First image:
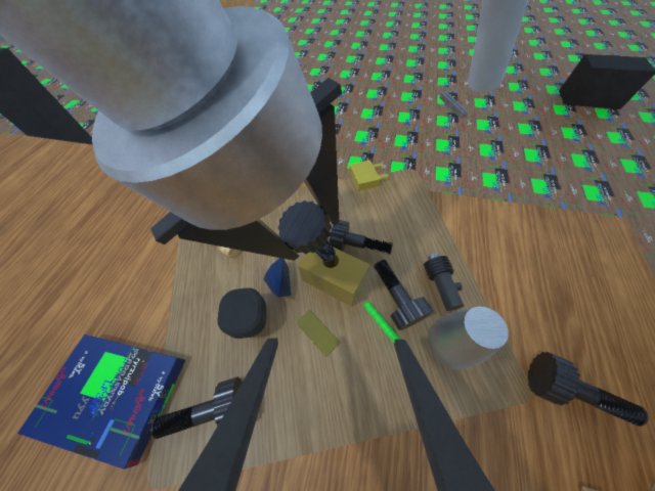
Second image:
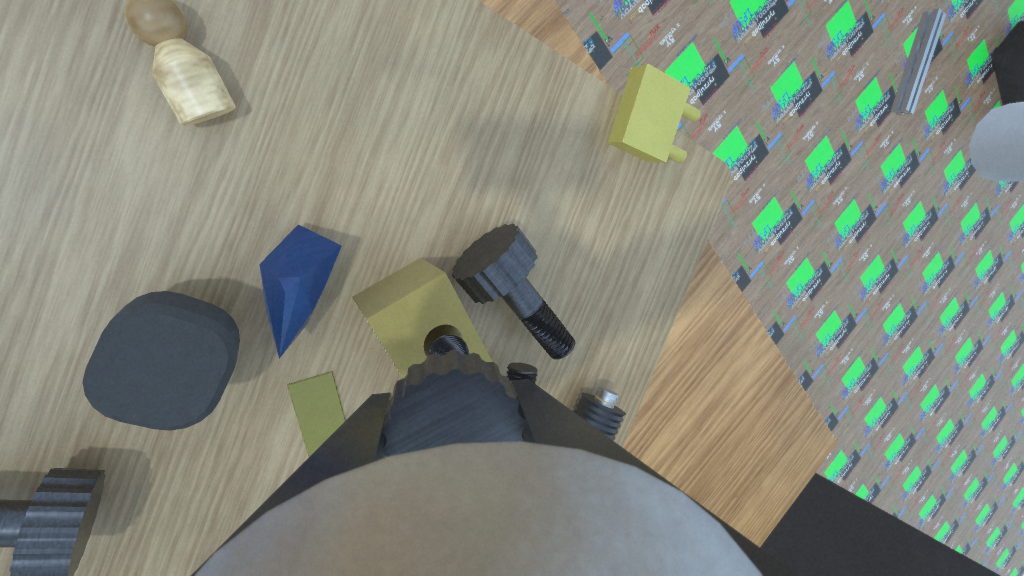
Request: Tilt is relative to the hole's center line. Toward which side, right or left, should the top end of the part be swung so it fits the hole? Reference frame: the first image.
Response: right

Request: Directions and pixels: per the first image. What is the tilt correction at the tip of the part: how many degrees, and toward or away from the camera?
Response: 8° toward the camera

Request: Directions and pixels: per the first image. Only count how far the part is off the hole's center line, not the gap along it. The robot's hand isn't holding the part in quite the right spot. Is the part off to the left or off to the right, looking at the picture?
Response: It's off to the left.

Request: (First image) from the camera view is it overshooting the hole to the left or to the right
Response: to the left

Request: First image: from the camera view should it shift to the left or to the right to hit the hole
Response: to the right
